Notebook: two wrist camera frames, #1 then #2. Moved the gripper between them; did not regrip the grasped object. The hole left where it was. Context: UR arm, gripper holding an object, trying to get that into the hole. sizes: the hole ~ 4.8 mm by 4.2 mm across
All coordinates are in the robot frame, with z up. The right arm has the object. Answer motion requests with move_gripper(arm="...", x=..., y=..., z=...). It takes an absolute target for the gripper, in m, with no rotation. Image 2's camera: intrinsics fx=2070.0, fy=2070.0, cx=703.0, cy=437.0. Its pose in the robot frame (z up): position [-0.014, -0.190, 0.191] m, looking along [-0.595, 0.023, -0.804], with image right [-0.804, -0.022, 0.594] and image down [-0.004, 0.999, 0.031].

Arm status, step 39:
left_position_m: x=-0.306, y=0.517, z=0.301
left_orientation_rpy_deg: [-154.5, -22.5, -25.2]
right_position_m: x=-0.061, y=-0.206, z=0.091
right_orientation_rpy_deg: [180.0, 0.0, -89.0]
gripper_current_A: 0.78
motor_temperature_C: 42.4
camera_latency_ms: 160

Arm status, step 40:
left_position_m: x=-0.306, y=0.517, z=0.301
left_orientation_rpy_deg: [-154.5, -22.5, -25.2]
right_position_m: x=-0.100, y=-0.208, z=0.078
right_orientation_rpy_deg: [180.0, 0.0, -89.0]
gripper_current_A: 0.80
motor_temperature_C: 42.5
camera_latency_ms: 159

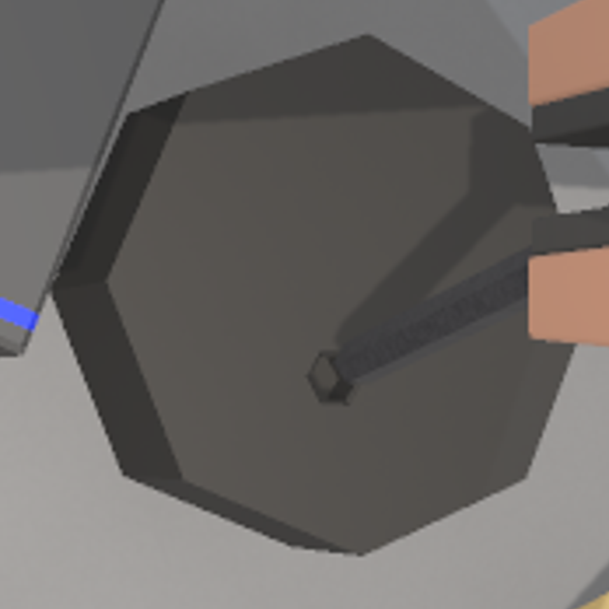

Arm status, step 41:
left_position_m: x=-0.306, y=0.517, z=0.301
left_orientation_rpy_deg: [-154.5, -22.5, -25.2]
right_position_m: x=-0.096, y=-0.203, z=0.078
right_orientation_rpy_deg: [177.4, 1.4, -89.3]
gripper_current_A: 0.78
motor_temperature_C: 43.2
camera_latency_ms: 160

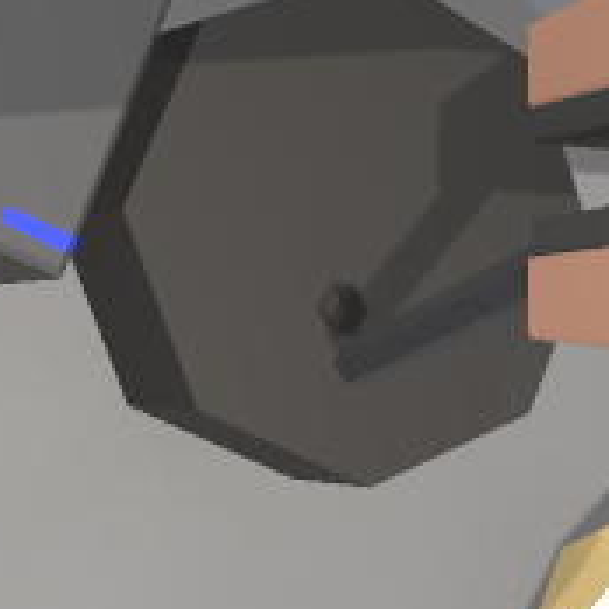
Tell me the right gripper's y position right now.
-0.203
